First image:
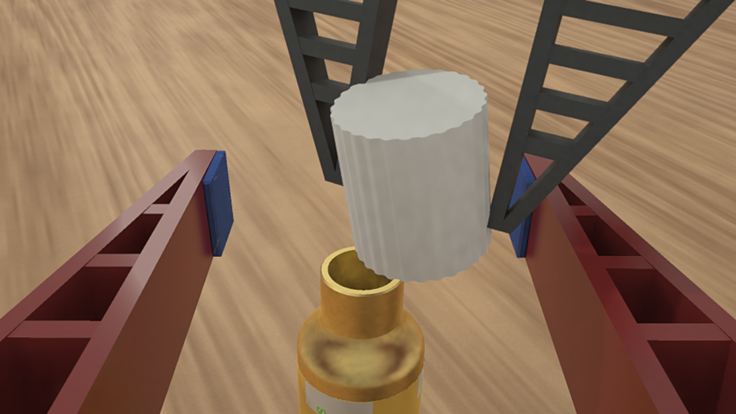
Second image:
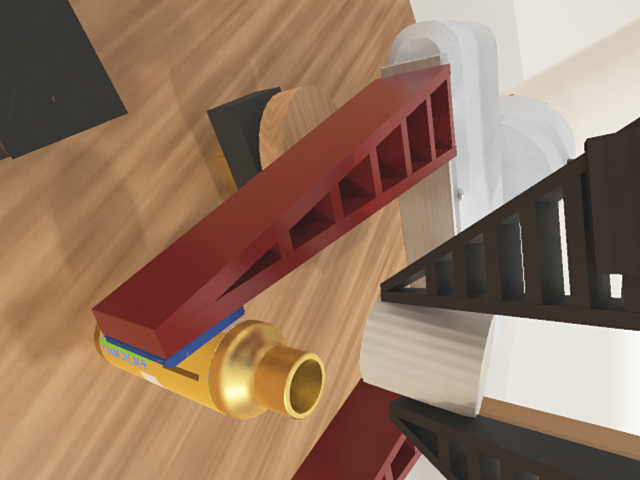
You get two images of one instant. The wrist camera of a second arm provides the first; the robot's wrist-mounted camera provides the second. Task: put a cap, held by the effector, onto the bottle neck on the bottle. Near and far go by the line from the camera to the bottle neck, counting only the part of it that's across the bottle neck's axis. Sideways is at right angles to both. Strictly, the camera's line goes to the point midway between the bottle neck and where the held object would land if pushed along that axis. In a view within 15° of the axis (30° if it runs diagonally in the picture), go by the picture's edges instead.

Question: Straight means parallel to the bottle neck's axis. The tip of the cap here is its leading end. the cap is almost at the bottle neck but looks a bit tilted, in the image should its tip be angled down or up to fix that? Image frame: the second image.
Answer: its tip should be angled down.
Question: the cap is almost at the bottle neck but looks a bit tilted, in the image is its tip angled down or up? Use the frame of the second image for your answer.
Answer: its tip is angled up.
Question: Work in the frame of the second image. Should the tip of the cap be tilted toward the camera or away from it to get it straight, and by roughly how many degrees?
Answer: Away from the camera, 9°
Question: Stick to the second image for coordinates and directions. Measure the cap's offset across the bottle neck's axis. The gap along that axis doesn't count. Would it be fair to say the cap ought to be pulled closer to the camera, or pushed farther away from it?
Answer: pulled
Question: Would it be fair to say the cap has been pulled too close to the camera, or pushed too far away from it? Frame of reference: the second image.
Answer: pushed
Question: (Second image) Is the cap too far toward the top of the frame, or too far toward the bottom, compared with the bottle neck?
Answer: Too far toward the top
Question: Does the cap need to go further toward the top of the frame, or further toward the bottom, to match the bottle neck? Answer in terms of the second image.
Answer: Further toward the bottom
